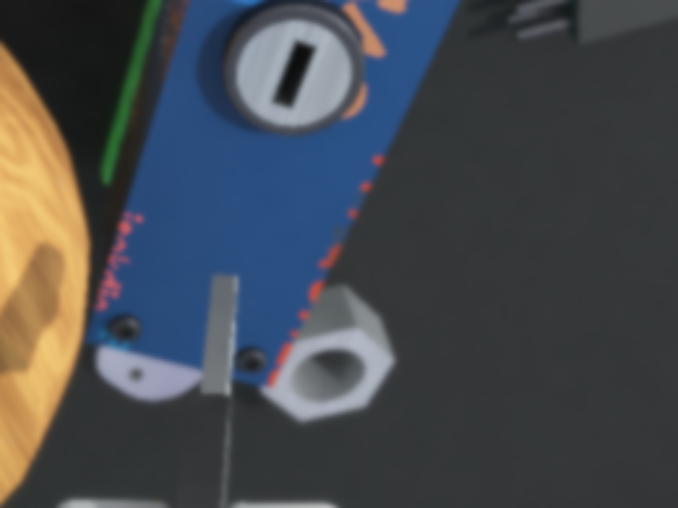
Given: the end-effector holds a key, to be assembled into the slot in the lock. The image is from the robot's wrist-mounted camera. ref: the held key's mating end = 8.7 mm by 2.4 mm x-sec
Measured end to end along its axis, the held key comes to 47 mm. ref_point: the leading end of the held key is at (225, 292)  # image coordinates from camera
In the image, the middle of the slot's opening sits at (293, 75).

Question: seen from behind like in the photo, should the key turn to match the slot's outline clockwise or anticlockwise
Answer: clockwise

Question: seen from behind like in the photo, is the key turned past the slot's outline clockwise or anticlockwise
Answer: anticlockwise

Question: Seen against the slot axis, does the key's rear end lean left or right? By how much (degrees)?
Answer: Left, 2°

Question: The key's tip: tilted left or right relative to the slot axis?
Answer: Right

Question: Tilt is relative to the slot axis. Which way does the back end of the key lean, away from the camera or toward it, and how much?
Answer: Toward the camera, 3 degrees.

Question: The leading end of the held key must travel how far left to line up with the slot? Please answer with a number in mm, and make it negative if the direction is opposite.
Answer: -7.7

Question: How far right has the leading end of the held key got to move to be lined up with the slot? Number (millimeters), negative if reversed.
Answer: 7.7

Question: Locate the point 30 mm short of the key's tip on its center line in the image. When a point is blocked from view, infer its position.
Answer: (206, 493)

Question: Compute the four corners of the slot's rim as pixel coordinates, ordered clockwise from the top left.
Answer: (295, 39), (317, 46), (292, 109), (270, 102)

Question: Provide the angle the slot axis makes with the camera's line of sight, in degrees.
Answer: 30°

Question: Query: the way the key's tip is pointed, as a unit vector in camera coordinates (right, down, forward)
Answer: [0.06, -0.73, 0.68]

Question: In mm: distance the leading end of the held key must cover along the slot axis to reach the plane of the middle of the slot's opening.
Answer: 43.0 mm

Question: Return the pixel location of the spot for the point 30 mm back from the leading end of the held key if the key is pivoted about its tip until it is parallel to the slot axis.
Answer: (216, 504)

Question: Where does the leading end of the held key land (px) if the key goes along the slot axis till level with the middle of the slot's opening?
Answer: (234, 77)
